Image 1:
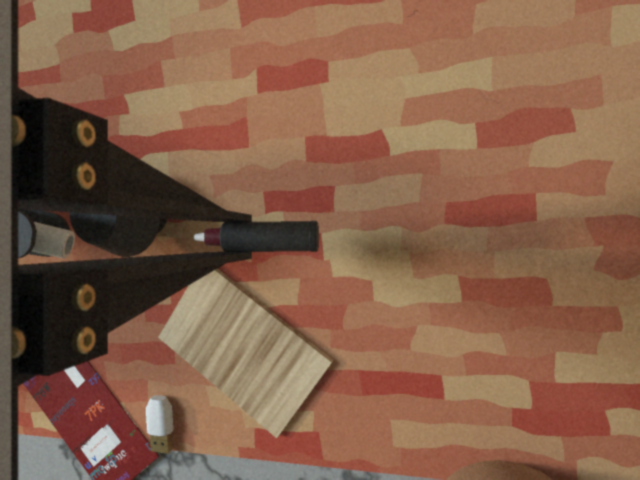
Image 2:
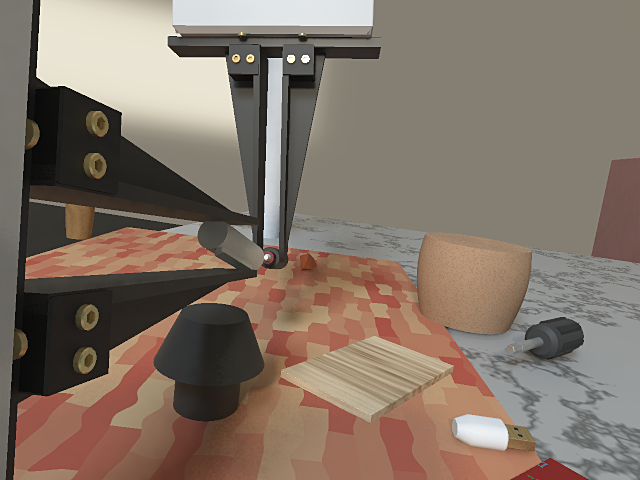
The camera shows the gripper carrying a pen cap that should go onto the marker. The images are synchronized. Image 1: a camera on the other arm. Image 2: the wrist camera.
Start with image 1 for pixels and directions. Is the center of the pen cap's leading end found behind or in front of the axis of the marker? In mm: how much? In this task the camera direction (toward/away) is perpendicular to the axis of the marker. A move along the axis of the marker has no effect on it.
behind, 2.0 mm
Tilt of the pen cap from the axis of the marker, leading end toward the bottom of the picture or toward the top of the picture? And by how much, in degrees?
down, 15°
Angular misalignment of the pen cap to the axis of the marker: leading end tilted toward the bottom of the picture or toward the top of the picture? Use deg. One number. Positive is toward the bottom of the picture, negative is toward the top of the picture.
15
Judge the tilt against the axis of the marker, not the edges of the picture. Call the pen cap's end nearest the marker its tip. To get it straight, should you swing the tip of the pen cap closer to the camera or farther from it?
closer
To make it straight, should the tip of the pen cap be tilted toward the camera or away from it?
The tip should be tilted 15° toward the camera.
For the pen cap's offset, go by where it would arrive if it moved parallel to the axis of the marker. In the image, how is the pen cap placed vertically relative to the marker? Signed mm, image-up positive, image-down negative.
-3.1 mm
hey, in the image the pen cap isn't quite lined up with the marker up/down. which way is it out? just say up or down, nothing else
down
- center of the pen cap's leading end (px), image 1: (68, 245)
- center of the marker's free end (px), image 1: (195, 237)
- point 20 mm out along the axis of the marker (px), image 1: (150, 237)
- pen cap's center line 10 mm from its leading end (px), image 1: (45, 239)
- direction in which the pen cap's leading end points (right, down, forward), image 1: [0.96, 0.25, 0.16]
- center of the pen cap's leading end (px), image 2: (251, 258)
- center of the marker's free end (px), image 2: (266, 257)
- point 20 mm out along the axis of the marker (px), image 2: (259, 256)
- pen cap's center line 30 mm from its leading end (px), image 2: (217, 236)
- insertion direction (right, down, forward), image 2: [0.05, 0.07, 1.00]
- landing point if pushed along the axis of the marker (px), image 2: (271, 261)
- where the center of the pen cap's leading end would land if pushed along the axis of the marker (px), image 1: (197, 244)
